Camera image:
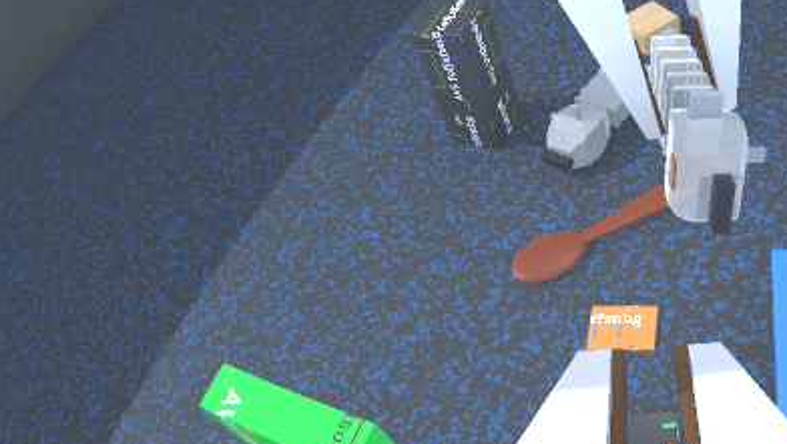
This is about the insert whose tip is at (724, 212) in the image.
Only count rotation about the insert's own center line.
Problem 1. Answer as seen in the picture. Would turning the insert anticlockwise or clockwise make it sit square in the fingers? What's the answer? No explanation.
anticlockwise
